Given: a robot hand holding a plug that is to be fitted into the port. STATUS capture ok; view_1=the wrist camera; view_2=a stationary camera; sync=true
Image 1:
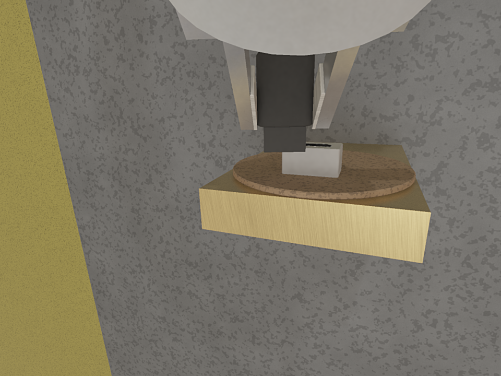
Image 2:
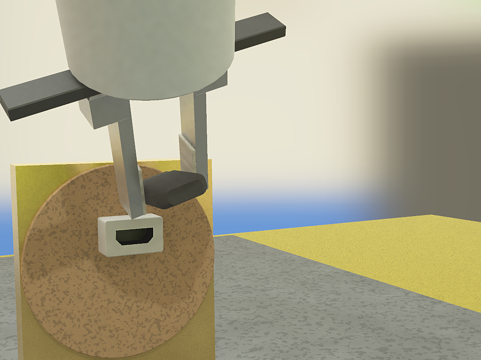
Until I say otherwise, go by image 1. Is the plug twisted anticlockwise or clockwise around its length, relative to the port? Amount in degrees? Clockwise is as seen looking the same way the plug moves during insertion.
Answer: anticlockwise, 18°
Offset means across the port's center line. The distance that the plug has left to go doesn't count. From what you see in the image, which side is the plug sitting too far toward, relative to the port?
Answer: The left
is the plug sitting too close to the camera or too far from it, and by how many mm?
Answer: too close to the camera, 25 mm
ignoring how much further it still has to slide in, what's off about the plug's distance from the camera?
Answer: it's too close
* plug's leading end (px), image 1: [284, 150]
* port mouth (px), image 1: [312, 144]
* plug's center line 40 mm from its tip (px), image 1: [285, 65]
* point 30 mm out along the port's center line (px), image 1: [315, 89]
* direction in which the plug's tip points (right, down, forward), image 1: [0.02, 0.95, 0.31]
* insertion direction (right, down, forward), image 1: [0.02, 0.95, 0.31]
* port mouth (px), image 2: [134, 236]
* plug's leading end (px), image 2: [151, 184]
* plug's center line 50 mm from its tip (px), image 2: [185, 192]
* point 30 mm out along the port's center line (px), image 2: [152, 245]
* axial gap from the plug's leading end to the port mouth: 1 mm
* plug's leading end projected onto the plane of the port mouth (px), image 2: [150, 184]
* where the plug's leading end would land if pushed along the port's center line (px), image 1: [284, 153]
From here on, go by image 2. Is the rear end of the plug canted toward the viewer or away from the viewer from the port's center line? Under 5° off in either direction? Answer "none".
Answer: none
